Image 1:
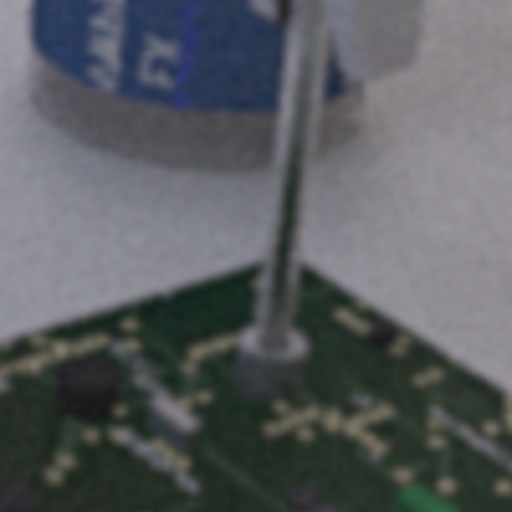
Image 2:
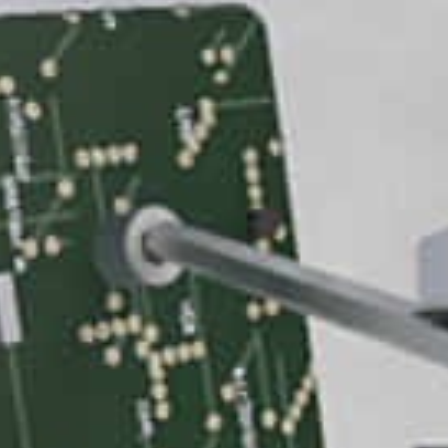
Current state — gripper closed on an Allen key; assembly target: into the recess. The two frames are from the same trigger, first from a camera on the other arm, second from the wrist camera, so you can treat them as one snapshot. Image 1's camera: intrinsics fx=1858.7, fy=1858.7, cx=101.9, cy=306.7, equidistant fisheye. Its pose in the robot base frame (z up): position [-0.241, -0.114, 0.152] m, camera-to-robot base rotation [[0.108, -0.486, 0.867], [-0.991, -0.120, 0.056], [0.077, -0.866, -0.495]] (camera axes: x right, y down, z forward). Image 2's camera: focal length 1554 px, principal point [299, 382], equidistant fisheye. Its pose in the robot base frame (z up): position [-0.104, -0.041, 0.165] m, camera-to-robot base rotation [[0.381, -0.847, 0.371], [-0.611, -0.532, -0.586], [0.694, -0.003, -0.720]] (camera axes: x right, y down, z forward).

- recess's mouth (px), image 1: [273, 342]
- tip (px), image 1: [271, 334]
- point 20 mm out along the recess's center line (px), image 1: [293, 202]
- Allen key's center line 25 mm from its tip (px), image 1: [289, 193]
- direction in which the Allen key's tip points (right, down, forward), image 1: [-0.02, 0.68, 0.73]
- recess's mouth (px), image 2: [157, 245]
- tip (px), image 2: [161, 238]
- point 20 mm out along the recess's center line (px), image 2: [282, 231]
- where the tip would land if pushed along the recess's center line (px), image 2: [157, 239]
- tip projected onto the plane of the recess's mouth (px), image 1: [271, 339]
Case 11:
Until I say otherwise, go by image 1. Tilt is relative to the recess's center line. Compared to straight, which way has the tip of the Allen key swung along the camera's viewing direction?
Away from the camera
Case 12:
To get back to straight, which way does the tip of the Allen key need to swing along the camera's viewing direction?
Toward the camera
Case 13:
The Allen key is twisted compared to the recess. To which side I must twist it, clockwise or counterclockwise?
Counterclockwise
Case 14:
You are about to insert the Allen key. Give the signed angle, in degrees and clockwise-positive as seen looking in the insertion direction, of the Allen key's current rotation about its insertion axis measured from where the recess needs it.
+11°
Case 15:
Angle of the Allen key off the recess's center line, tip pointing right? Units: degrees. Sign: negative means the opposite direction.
0
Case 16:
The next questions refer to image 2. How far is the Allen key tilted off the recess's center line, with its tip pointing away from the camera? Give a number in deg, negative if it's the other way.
12
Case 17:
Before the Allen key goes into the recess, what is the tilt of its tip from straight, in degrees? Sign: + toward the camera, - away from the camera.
-12°
